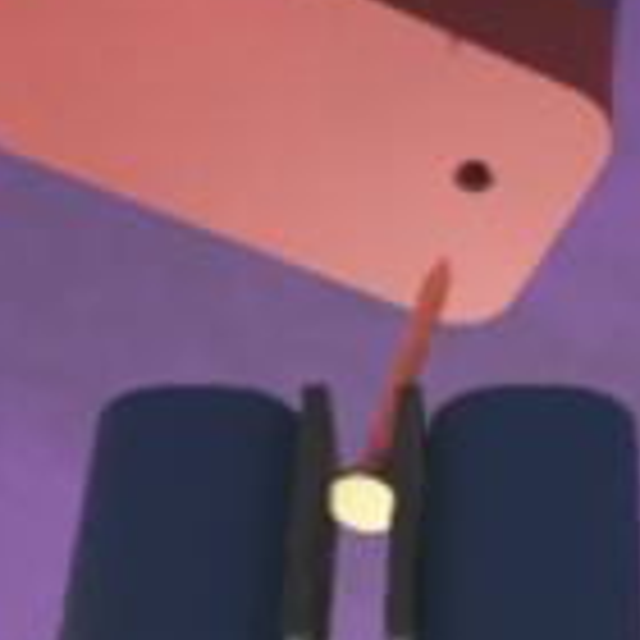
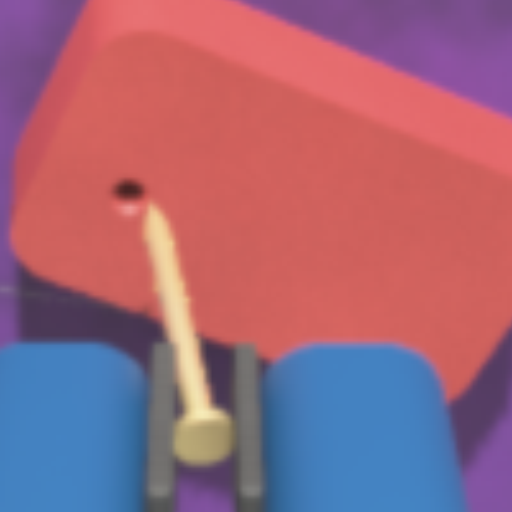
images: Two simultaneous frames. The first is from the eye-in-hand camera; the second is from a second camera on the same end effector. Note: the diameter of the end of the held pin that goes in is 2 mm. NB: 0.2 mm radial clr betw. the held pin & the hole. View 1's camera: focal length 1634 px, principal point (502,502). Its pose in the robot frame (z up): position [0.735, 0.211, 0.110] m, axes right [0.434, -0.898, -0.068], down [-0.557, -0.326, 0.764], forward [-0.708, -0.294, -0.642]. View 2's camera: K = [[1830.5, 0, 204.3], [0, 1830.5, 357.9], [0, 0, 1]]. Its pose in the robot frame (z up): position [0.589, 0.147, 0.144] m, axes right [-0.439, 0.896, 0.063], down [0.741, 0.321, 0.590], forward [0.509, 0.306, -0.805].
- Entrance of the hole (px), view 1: (473,176)
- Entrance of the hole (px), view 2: (129,196)
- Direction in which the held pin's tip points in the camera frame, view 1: [0.16, -0.68, 0.72]
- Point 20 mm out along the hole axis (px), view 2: (137,334)

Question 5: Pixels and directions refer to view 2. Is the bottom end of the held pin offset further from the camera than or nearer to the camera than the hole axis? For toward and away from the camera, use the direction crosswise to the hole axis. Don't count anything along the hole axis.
Nearer

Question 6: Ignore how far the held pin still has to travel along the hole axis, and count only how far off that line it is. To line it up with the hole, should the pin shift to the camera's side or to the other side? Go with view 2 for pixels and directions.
the other side
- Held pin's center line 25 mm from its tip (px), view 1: (371,481)
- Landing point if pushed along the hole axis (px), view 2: (148,166)
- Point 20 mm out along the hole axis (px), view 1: (450,364)
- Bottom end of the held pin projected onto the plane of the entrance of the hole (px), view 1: (453,204)
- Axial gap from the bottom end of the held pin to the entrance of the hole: 6.0 mm
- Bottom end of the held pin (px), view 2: (151,204)

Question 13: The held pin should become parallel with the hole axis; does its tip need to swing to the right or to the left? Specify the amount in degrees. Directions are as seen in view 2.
Right, 5°

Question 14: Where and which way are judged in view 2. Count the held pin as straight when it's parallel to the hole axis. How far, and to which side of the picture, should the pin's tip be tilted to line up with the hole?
5° to the right

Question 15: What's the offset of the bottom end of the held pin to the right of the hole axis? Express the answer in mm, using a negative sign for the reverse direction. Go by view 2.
+1.7

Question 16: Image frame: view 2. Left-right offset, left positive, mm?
-1.7 mm

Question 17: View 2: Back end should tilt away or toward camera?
toward

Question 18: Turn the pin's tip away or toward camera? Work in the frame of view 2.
away
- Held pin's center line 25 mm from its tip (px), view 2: (200,420)
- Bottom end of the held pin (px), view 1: (446,257)
